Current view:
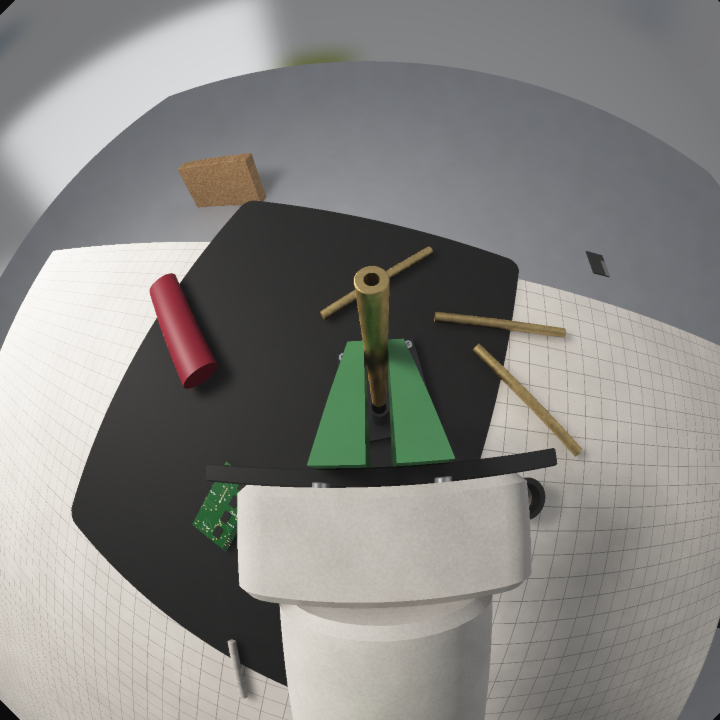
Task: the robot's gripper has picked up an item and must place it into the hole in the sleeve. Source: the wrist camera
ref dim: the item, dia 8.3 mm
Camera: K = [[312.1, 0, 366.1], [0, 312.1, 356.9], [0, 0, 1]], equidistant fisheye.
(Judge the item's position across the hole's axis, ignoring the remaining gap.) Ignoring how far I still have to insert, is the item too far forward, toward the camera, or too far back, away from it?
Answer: It's too far back.

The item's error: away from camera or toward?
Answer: Away from the camera.

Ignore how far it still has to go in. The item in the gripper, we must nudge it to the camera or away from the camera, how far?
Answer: To the camera, 1.7 mm.

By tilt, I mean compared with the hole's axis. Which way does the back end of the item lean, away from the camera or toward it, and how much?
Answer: Toward the camera, 3 degrees.

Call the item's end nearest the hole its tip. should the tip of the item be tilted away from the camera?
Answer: no
